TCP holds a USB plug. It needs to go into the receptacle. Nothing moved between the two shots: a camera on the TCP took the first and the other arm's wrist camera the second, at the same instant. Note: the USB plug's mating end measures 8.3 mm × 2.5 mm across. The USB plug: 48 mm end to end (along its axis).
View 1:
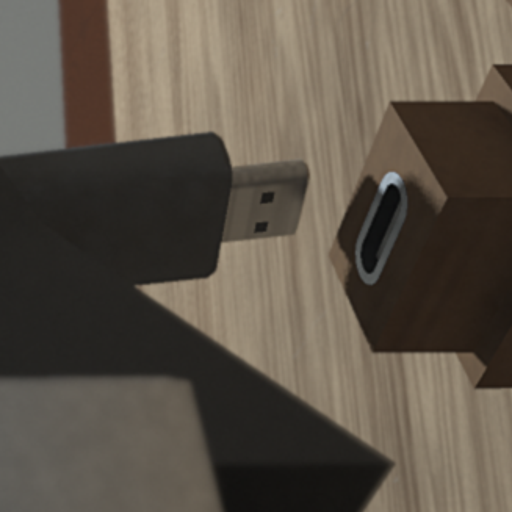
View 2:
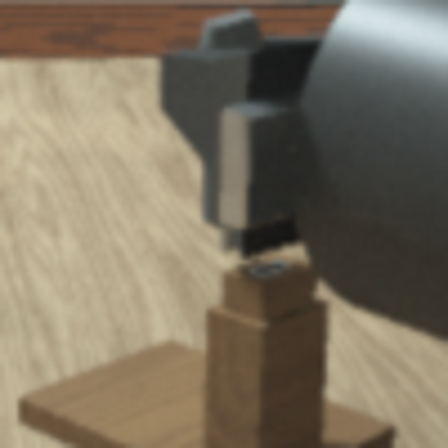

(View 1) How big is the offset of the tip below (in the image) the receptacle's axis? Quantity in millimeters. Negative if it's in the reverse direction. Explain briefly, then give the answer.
Tip at (299, 197), receptacle at (380, 229)
Gap along the axis ≈ 3.5 mm
Pushed straight in, it lands at (341, 197)
Its miss has a component of 32.4 px toward the top of the picture
Scale that way ≈ 12.28 px/mm
Offset = 32.4 / 12.28 = 2.6 mm
So: -2.6
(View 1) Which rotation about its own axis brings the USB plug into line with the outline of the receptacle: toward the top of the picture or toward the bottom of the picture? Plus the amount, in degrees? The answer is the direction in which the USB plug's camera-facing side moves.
up, 4 degrees
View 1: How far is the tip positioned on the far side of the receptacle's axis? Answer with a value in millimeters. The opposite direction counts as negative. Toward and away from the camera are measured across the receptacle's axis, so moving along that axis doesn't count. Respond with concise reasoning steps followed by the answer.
View 1: tip at (299, 197), receptacle at (380, 229)
View 2: tip at (236, 246), receptacle at (270, 267)
Let g be the gap along the axis, d the offset away from view 1's camera, and s the offset downward in view 1
s ≈ -2.6 mm
In view 1 it looks 6.2 mm out along the axis: 0.9 g + 0.43 d + 0.01 s = 6.2
In view 2 it looks -7.1 mm across the axis (right is positive): -1.0 d + 0.04 s = -7.1
Solving: g = 3.6 mm, d = 7.0 mm
So: 7.0
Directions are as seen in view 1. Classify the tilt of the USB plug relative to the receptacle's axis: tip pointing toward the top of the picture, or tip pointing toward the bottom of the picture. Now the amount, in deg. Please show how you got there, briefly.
Tip at (299, 197)
20 mm back along its center line: (63, 223)
If it were straight, that would be at (63, 198)
The difference has a component of 25.4 px toward the bottom of the picture
At about 11.75 px/mm, that's 25.4 / 11.75 = 2.2 mm
Its back end leans asin(2.2 / 20) = 6° that way, so its tip points toward the top of the picture
So: up, 6 degrees
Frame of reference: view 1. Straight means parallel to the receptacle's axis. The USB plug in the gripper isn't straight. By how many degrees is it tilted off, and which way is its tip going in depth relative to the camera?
3°, tip toward the camera
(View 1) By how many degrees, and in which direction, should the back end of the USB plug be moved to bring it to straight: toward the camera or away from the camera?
3°, toward the camera
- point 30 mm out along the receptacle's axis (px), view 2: (276, 124)
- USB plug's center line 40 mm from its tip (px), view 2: (231, 59)
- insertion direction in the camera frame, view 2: [-0.07, 0.96, 0.29]
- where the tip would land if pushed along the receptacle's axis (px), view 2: (235, 262)
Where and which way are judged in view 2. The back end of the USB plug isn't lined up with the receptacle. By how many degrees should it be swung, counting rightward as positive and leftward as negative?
+3°
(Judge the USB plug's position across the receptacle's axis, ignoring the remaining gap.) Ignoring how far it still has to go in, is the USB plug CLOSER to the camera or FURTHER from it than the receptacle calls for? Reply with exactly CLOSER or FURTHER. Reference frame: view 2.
FURTHER
